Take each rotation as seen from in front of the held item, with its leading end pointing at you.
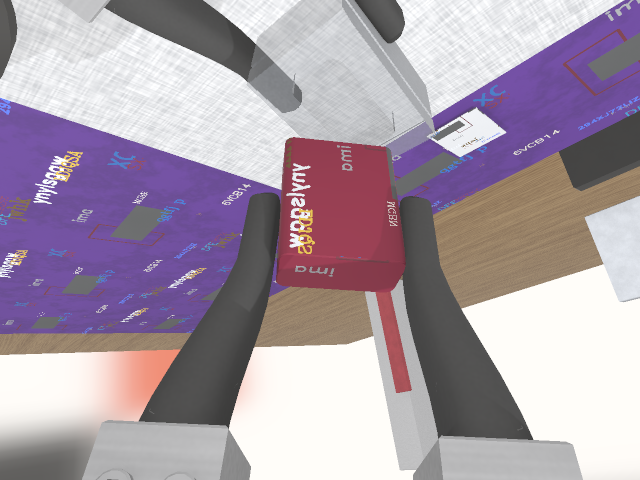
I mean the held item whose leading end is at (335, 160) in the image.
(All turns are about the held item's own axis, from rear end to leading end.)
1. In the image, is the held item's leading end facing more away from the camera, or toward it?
away
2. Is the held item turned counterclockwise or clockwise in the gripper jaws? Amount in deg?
9.1° counterclockwise
